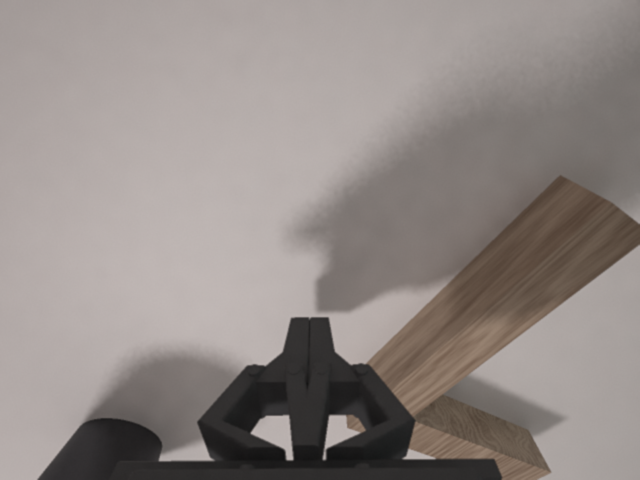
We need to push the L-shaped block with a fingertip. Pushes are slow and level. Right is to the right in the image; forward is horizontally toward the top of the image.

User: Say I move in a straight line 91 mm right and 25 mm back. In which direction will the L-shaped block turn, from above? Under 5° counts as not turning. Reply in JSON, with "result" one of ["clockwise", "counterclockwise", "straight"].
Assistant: {"result": "clockwise"}

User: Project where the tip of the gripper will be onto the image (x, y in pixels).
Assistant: [486, 367]
